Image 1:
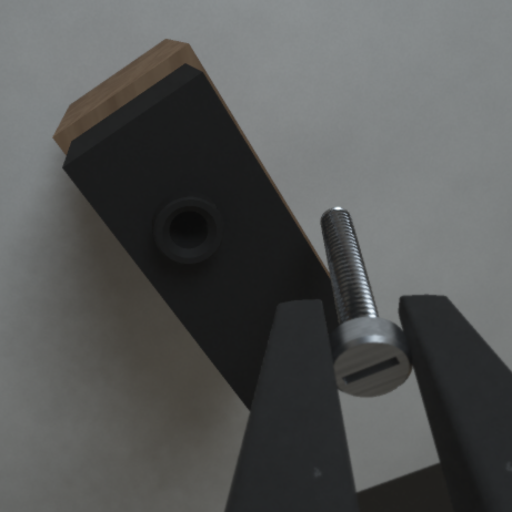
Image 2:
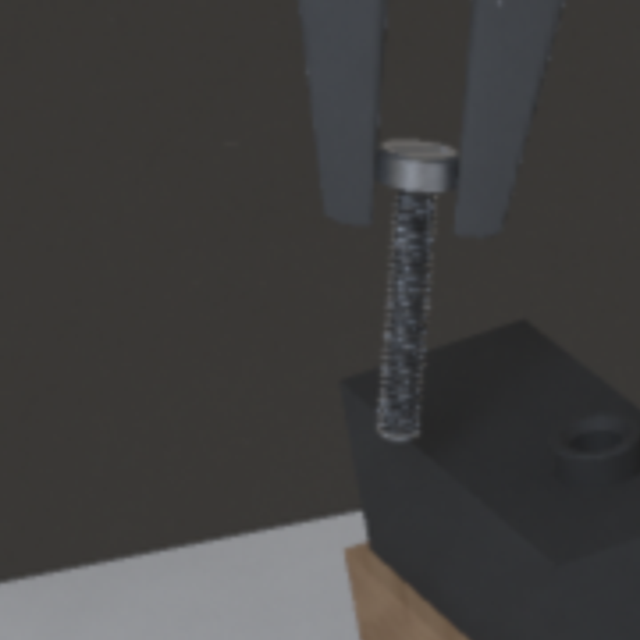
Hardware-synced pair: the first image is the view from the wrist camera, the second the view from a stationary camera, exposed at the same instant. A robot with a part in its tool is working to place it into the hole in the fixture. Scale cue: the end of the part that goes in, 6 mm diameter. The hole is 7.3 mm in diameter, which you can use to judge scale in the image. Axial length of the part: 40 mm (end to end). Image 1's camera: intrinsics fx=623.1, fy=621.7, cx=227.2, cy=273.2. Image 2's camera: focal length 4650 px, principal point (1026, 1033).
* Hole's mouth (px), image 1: (189, 232)
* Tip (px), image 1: (335, 220)
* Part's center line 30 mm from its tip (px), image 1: (359, 323)
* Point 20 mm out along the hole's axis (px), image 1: (204, 271)
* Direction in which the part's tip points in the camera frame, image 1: [0.03, -0.58, 0.82]
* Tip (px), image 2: (398, 434)
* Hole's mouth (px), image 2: (595, 433)
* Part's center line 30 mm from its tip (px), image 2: (413, 221)
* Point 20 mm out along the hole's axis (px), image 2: (576, 304)
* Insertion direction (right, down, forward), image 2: [0.07, 0.81, 0.58]
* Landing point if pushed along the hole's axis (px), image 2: (401, 452)
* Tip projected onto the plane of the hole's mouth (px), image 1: (330, 216)
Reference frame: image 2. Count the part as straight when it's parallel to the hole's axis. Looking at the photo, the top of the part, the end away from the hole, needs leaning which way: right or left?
left
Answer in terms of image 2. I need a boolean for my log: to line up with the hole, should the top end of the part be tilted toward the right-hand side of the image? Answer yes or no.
no
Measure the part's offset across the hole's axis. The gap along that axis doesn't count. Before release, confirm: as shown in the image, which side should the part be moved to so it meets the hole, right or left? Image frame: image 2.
Right
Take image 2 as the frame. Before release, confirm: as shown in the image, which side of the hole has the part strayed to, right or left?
Left
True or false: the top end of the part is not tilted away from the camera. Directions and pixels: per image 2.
False
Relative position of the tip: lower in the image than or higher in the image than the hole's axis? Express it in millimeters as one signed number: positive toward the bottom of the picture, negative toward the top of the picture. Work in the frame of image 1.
-1.8
